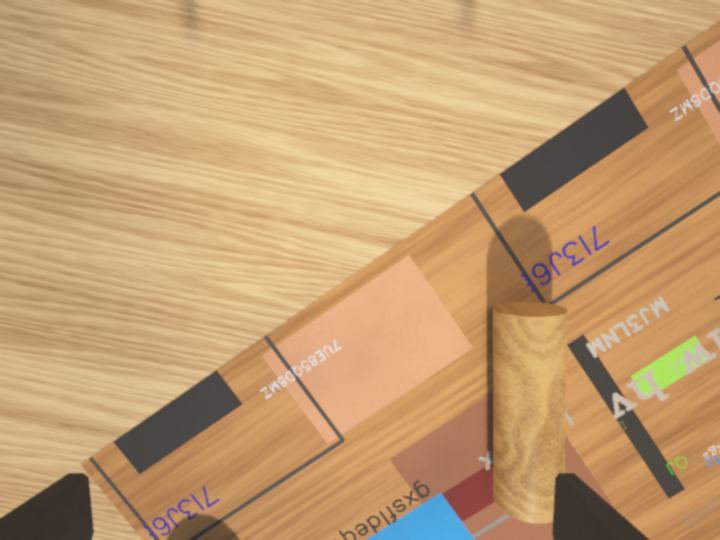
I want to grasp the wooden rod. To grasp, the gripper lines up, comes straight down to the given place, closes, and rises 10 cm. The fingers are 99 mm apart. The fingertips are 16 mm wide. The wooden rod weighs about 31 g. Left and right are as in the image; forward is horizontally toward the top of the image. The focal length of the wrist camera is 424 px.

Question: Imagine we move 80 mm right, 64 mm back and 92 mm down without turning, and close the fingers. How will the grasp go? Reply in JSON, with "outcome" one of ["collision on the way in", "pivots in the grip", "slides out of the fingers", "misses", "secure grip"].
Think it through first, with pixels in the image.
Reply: Open fingertips: (411, 500) and (635, 500)
Their height above the table: 8 mm
Way in: clear.
The fingers overlap it by 20 mm from their tips.
Width at the pads: 27 mm
Once gripped, the pads press on it head-on.
Weight: about 31 g
Center of mass: (528, 407), 41 mm horizontally from the middle of where it's gripped
The pads can hold that.
Answer: {"outcome": "secure grip"}

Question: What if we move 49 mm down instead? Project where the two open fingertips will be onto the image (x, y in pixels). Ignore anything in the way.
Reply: (186, 405) and (487, 404)

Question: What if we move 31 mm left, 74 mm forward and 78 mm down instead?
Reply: (128, 184) and (390, 182)

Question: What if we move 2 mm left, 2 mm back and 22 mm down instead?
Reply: (138, 456) and (510, 456)

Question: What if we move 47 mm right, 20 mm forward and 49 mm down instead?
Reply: (328, 347) and (636, 346)

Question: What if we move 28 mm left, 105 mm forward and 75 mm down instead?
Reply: (123, 96) and (398, 93)

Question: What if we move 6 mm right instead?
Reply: (119, 505) and (582, 506)
